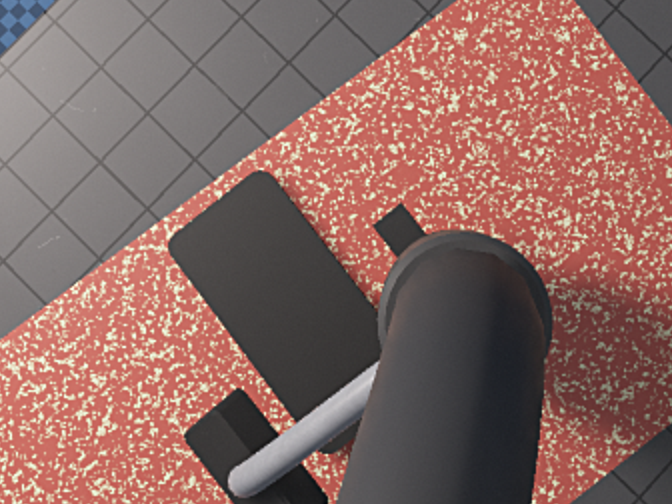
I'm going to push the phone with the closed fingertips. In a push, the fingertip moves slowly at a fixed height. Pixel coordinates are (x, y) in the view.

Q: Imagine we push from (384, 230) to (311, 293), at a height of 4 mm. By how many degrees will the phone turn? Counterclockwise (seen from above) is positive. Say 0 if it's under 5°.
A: 0
